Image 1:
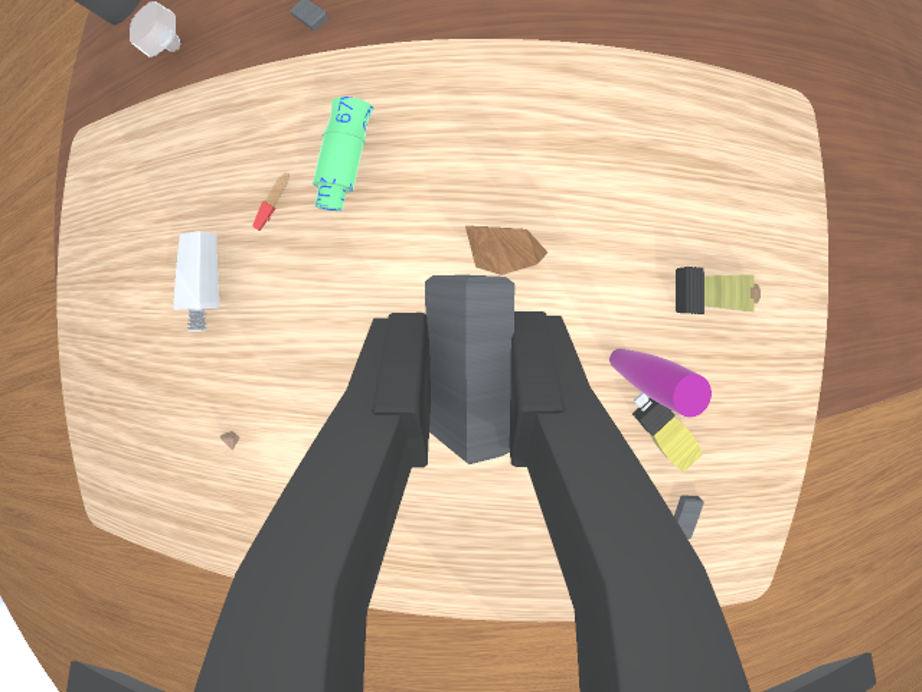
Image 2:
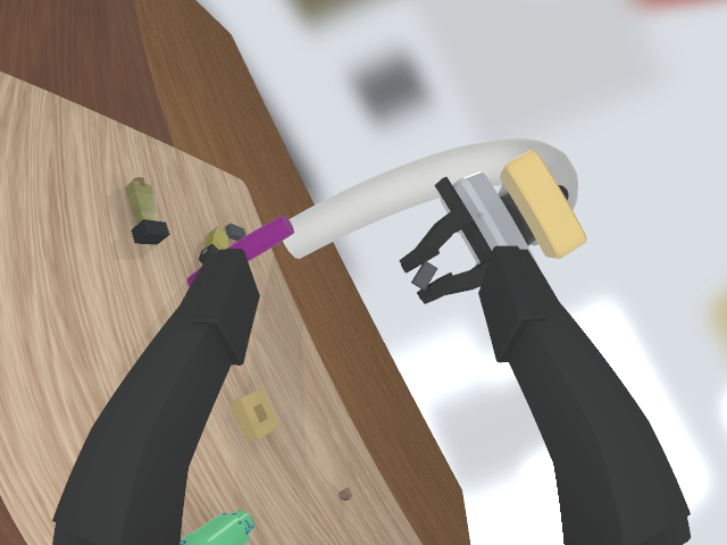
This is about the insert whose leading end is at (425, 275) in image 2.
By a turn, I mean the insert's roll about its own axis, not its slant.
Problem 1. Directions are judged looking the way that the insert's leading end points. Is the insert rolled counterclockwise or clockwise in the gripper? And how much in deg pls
28.6 degrees clockwise
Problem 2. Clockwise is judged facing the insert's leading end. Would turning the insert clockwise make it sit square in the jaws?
Yes
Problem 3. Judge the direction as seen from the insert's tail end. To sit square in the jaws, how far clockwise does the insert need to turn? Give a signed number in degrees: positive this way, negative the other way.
-28.6
